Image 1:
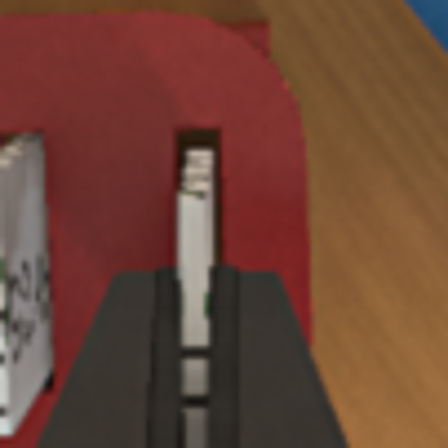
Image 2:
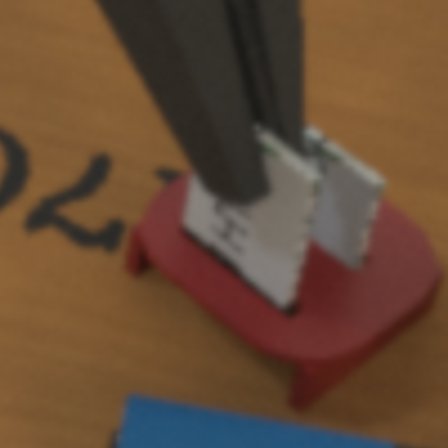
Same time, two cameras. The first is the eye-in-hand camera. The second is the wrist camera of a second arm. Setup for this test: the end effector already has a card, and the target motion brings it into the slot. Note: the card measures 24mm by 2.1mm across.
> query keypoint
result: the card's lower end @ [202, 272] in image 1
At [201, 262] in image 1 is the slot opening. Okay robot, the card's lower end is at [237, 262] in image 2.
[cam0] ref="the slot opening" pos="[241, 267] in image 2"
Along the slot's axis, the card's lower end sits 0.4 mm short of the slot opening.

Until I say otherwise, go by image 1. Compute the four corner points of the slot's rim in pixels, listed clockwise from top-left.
[175, 130], [217, 129], [227, 391], [185, 391]

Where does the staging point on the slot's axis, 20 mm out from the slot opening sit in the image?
[184, 306]

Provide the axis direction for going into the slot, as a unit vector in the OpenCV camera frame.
[0.05, 0.06, 1.00]

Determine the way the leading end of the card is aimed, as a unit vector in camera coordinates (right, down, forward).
[0.00, 0.08, 1.00]

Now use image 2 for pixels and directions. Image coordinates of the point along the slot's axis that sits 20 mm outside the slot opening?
[260, 186]

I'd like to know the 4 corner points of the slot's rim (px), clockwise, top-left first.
[178, 229], [194, 218], [305, 306], [289, 318]

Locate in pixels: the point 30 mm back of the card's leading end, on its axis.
[261, 143]

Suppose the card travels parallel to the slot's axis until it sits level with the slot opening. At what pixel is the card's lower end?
[236, 264]

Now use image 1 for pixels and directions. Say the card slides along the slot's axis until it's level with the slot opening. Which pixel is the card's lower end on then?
[202, 271]

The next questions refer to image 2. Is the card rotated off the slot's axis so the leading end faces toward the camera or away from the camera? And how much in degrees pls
Away, 3.0°

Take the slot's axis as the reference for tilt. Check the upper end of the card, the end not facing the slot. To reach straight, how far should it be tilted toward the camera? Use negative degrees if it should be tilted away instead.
-3.0°

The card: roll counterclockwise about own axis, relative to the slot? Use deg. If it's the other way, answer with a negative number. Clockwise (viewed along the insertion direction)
-1.3

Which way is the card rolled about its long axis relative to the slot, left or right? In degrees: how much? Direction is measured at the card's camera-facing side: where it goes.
Left, 1.3°

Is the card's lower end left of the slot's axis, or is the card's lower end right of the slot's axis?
Left

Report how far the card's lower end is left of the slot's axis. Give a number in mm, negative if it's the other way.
+1

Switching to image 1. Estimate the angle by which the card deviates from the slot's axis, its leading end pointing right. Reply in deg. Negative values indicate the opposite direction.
-3.0

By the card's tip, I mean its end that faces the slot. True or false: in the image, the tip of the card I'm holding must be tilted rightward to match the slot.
True

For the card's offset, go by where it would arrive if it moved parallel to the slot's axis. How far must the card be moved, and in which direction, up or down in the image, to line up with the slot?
1 mm up

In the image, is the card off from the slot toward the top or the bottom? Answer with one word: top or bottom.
bottom
